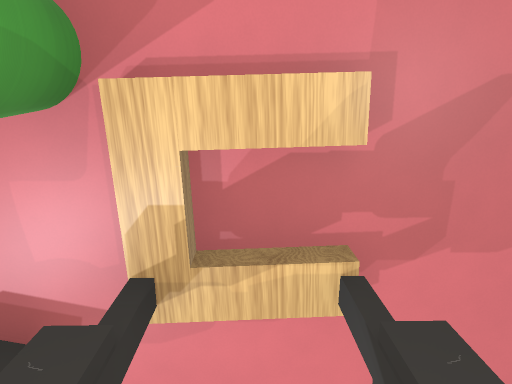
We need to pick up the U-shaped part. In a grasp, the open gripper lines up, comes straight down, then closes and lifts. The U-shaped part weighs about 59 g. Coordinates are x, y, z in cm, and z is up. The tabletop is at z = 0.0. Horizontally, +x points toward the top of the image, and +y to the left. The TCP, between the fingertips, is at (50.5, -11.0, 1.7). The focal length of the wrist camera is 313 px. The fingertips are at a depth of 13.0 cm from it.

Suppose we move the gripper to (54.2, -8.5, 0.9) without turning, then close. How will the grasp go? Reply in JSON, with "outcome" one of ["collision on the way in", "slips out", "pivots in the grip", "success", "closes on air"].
{"outcome": "success"}

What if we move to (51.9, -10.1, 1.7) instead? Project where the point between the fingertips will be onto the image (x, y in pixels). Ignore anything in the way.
(223, 260)

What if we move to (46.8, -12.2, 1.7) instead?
(275, 363)

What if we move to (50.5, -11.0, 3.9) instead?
(248, 328)
